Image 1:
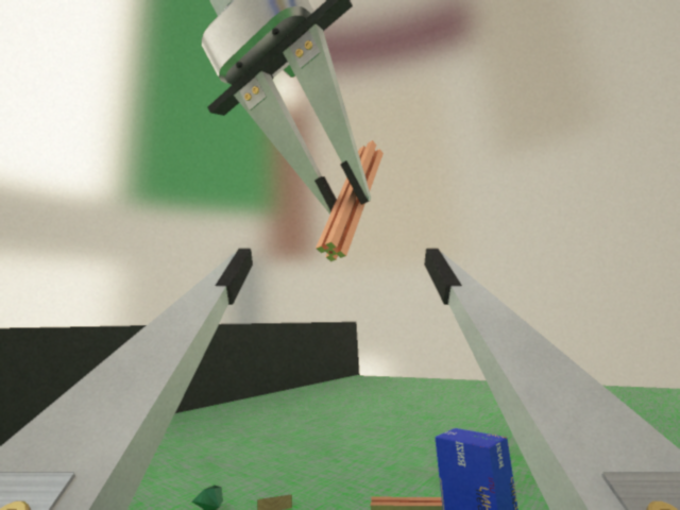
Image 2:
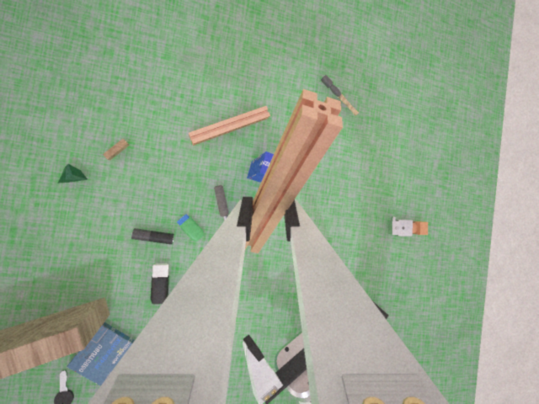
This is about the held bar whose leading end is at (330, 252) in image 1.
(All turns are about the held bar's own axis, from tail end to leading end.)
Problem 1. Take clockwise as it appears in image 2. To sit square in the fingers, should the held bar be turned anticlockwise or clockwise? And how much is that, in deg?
6 deg anticlockwise
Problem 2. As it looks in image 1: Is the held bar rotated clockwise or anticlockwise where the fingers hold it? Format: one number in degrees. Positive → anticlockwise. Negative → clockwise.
6
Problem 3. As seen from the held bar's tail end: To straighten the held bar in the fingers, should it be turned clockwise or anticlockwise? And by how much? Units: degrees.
6 deg anticlockwise
